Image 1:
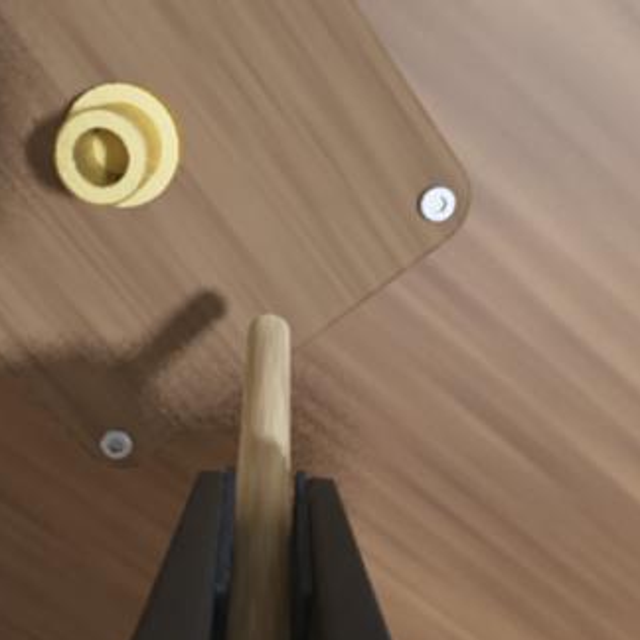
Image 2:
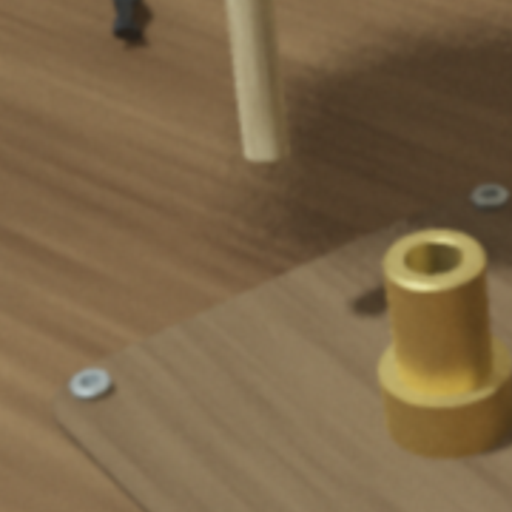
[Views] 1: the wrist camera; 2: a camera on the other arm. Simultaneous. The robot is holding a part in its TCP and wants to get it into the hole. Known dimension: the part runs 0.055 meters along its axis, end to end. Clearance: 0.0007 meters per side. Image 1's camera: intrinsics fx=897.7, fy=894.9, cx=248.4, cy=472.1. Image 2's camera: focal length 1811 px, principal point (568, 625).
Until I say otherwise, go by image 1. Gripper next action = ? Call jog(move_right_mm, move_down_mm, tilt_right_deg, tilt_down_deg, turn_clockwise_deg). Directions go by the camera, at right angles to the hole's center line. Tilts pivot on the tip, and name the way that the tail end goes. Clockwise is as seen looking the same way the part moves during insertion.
jog(-19.3, -19.9, 1, -14, 0)
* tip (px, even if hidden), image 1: (268, 330)
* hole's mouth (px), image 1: (100, 157)
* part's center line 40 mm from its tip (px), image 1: (260, 556)
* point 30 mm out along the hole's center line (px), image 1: (38, 193)
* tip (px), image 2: (268, 159)
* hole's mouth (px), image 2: (433, 256)
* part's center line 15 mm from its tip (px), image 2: (252, 24)
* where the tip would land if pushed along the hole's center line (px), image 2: (269, 164)
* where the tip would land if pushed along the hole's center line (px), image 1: (268, 328)
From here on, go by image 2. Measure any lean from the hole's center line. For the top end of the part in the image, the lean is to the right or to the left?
right
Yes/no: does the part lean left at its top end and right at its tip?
no
